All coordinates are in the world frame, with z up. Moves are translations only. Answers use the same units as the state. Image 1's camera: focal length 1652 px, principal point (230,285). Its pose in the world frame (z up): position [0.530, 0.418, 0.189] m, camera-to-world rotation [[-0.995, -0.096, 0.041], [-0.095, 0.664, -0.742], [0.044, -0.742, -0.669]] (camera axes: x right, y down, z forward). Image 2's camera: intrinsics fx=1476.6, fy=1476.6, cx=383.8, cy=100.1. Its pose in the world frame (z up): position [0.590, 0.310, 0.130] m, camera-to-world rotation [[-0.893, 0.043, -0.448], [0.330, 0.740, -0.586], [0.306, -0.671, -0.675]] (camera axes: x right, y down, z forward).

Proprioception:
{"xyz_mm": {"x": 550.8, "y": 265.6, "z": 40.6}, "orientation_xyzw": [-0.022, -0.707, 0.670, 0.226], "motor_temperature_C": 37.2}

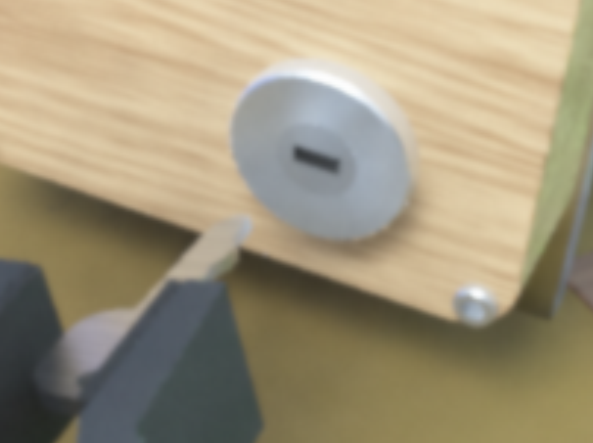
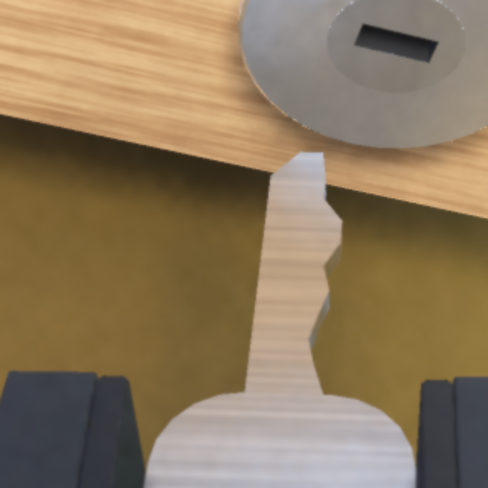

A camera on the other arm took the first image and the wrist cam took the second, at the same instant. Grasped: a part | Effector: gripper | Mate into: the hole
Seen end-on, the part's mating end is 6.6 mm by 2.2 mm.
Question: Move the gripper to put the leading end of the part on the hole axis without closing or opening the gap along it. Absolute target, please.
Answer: {"x": 545.3, "y": 267.6, "z": 46.4}

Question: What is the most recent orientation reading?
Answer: [-0.022, -0.707, 0.670, 0.226]

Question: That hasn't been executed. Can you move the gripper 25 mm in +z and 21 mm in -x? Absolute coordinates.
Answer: {"x": 529.8, "y": 265.6, "z": 65.6}
